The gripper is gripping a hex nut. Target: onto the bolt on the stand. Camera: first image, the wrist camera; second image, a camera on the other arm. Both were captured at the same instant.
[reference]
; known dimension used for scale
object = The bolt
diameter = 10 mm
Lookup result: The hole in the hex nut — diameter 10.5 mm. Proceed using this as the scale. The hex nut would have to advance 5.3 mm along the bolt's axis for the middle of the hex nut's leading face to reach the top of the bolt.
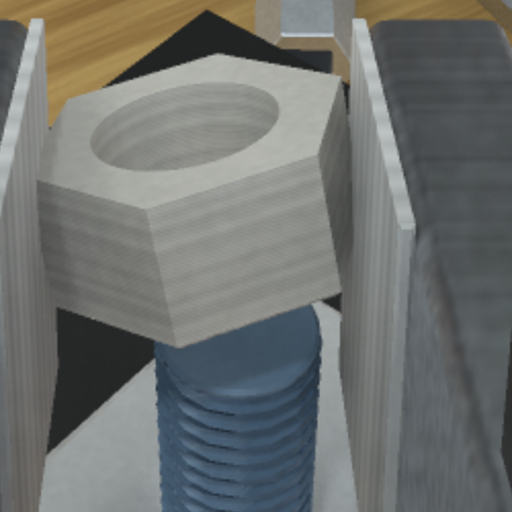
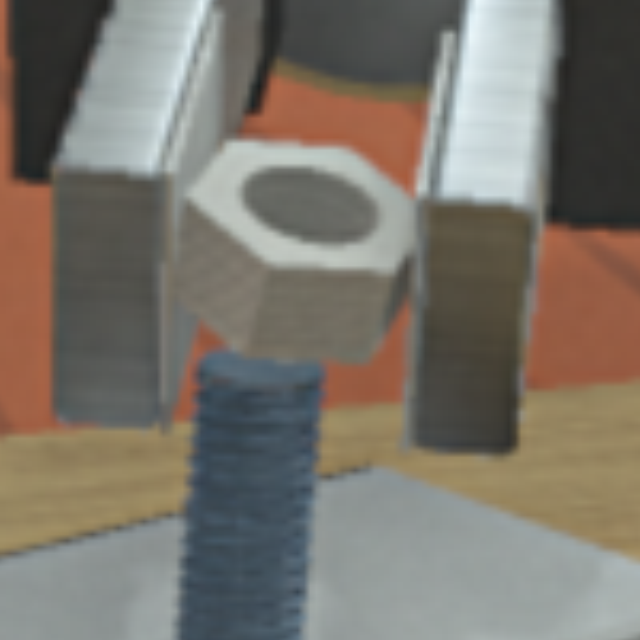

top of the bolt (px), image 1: (238, 327)
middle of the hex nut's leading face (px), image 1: (213, 259)
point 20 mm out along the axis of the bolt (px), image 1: (239, 67)
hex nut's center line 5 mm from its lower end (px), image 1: (196, 181)
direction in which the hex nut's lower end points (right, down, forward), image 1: [0.18, 0.89, 0.42]
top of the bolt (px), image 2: (261, 363)
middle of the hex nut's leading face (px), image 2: (285, 299)
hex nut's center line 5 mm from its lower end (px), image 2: (300, 244)
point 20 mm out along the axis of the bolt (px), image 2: (282, 102)
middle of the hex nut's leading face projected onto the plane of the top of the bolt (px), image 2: (279, 367)
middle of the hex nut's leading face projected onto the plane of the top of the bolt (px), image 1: (213, 320)
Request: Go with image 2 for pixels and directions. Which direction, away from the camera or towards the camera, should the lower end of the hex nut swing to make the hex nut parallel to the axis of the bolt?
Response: towards
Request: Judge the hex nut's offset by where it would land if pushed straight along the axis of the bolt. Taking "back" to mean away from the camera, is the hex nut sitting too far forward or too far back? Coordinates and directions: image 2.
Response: too far forward
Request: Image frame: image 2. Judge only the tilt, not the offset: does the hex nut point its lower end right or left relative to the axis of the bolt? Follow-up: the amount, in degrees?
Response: 8 deg left
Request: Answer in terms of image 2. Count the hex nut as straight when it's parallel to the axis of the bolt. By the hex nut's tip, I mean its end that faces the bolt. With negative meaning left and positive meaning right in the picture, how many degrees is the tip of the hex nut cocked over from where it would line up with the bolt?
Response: -8°
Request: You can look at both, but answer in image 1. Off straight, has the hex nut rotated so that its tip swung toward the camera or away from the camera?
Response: Toward the camera
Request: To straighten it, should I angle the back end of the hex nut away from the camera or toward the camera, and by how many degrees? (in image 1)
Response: Toward the camera, 17 degrees
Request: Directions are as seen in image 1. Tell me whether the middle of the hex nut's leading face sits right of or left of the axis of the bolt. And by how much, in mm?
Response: 1.4 mm left
